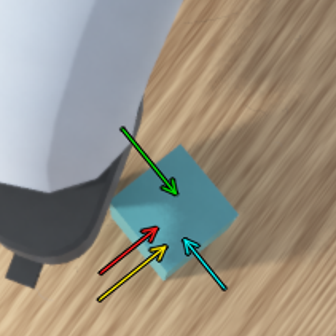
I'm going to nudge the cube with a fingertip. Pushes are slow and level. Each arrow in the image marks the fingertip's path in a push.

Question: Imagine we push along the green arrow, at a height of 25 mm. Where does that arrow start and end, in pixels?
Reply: From (122, 128) to (175, 193)

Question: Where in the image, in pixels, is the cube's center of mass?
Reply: (171, 215)

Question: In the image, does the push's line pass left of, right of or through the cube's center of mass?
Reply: Right of it

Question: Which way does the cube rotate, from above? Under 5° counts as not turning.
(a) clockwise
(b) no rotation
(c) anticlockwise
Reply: a
